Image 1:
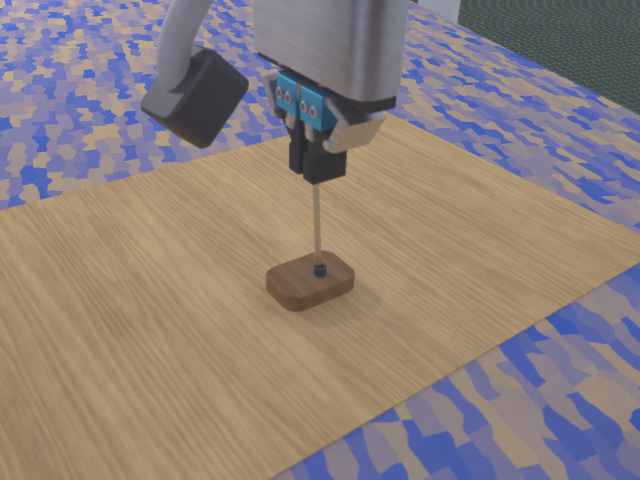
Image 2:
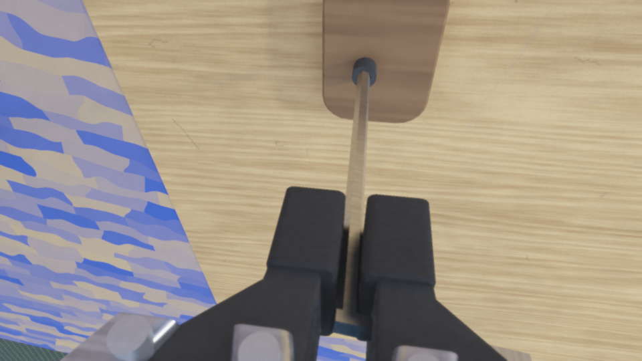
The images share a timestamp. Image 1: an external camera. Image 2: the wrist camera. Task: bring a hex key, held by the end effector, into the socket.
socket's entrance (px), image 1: (320, 266)
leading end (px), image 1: (318, 264)
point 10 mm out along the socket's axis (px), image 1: (321, 251)
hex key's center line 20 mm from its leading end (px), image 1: (317, 235)
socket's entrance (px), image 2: (364, 77)
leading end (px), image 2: (363, 76)
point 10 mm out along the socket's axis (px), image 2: (362, 95)
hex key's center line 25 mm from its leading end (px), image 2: (360, 122)
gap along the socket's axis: 0.0021 m
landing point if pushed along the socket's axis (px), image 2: (364, 72)
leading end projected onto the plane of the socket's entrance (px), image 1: (318, 267)

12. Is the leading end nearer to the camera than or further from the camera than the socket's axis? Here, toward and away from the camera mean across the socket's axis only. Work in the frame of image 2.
nearer

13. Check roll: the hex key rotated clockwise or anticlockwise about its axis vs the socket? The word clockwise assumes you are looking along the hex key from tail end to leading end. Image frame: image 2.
clockwise

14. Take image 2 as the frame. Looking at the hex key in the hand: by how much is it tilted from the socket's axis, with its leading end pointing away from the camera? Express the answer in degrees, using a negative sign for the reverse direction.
4

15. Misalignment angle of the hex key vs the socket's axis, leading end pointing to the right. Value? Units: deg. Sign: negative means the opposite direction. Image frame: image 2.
-1

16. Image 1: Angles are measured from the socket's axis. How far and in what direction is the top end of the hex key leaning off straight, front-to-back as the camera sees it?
2° toward the camera

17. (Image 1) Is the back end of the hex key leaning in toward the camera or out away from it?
toward
